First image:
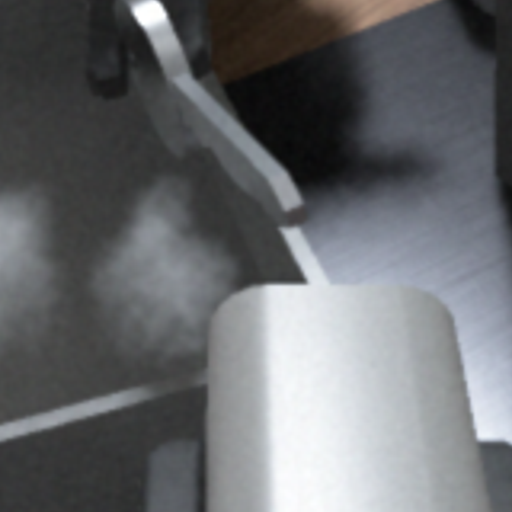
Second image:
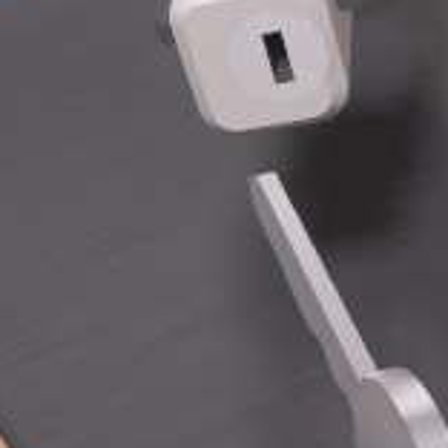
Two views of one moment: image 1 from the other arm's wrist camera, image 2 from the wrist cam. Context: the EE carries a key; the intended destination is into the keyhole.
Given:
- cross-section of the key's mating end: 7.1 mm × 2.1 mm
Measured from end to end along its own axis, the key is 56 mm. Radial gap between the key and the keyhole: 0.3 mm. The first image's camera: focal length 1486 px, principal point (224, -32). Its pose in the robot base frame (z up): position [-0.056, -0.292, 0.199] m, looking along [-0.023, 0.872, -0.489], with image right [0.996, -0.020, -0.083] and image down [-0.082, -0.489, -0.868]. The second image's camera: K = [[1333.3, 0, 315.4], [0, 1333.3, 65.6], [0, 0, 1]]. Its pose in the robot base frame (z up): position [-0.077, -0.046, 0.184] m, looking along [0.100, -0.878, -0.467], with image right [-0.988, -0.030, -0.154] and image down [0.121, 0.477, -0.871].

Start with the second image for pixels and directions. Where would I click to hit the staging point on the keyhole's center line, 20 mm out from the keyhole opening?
(266, 142)
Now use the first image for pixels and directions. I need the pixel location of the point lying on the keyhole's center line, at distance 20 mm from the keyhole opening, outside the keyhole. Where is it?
(287, 229)
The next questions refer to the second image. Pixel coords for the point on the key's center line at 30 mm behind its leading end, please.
(354, 374)
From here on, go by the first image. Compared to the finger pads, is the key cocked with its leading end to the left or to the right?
Right
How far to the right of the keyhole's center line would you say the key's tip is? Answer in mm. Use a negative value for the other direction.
1
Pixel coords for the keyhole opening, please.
(296, 374)
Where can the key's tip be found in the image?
(296, 216)
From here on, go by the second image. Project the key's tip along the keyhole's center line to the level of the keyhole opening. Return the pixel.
(273, 73)
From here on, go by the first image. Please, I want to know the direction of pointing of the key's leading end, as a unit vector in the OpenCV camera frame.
[0.35, 0.26, -0.90]
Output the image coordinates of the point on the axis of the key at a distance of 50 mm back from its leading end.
(147, 60)
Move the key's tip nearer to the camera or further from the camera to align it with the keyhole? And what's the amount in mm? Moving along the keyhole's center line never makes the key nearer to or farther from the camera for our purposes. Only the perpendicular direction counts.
Nearer, 2 mm
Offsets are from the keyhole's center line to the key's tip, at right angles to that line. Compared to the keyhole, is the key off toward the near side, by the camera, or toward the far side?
Toward the far side, 2 mm.
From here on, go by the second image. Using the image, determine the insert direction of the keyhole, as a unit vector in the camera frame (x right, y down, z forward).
[0.05, -0.50, 0.87]
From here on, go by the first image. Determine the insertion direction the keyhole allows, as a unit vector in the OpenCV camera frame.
[0.00, 0.47, -0.88]
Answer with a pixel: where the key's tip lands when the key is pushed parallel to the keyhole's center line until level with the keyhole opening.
(309, 392)
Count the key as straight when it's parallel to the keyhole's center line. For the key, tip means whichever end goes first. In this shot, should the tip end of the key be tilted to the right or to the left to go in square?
It should be tilted to the left.
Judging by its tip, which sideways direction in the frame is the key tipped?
Right
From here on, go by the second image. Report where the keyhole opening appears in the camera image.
(278, 57)
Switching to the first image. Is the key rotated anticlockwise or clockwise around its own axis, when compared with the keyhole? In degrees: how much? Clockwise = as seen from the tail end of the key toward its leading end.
Clockwise, 13°
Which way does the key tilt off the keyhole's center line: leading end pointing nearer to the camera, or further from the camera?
Nearer
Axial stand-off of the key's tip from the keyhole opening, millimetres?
25 mm
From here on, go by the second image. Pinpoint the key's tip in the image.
(257, 181)
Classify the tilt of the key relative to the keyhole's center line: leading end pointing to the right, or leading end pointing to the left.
Left
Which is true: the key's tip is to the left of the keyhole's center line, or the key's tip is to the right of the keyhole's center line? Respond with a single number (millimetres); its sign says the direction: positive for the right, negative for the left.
0
